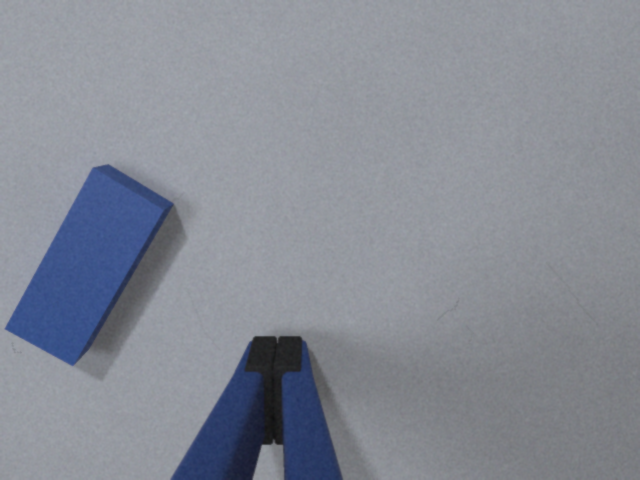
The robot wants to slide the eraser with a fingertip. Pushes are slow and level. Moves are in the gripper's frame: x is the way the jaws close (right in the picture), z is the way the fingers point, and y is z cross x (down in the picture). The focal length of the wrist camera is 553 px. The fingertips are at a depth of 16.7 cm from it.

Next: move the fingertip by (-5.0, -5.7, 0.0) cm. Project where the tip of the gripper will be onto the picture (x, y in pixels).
(95, 181)

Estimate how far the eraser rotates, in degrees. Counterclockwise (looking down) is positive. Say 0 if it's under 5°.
49

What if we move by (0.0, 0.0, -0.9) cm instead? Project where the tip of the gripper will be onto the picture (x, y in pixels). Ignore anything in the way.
(276, 384)

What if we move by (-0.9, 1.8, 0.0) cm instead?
(248, 426)

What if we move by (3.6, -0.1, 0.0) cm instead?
(397, 368)
